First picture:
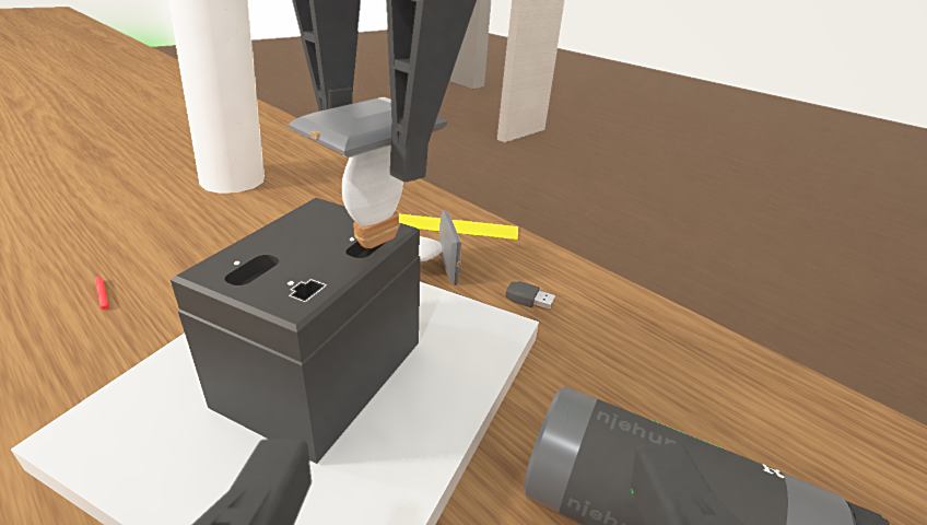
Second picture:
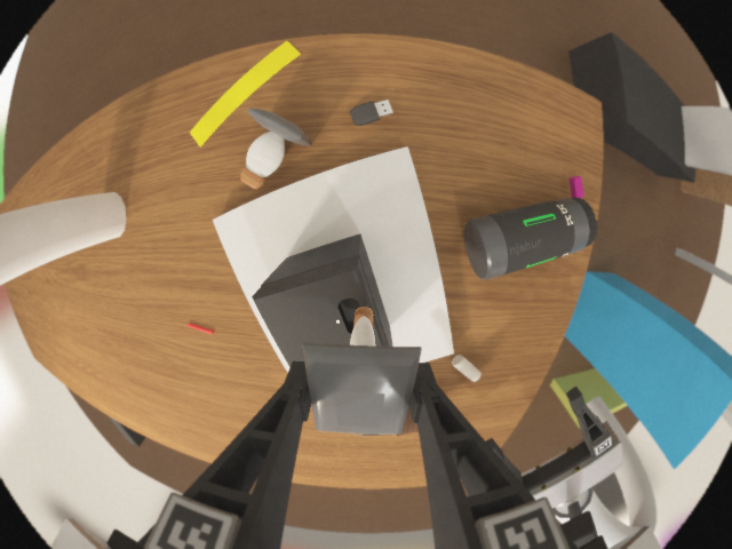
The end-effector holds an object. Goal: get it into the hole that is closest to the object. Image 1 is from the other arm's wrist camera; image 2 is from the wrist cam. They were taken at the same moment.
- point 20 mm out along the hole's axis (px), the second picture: [351, 338]
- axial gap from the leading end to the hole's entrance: 4.7 mm
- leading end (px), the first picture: [378, 240]
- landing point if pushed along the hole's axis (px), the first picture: [378, 248]

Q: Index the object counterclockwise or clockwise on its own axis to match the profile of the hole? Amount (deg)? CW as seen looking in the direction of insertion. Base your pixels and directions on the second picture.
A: counterclockwise, 19°

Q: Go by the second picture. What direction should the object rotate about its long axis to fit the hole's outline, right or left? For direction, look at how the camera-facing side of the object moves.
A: left
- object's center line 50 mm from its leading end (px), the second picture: [360, 391]

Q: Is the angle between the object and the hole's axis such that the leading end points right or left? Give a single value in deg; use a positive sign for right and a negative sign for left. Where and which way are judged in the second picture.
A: +1
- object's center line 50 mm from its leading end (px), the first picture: [370, 131]

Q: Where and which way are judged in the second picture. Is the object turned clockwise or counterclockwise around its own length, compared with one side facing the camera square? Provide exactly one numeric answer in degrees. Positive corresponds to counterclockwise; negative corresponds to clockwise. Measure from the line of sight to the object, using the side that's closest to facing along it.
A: 0
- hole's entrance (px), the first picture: [367, 244]

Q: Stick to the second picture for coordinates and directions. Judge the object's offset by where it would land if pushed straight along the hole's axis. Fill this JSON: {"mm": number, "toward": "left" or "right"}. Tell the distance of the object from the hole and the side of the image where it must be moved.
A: {"mm": 5.9, "toward": "left"}

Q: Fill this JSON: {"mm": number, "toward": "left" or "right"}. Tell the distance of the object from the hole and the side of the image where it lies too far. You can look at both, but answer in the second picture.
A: {"mm": 5.9, "toward": "right"}

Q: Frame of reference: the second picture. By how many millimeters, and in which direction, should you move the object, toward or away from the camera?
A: 1.7 mm away from the camera

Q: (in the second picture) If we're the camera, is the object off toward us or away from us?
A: toward us
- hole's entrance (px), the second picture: [352, 317]
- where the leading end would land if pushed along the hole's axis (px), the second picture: [363, 315]
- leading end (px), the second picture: [363, 319]

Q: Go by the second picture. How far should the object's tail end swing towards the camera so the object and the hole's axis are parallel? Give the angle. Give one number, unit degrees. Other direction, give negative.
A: +2

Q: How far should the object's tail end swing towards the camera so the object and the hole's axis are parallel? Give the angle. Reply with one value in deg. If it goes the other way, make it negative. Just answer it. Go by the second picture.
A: +2
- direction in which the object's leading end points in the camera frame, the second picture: [0.05, -0.40, 0.92]
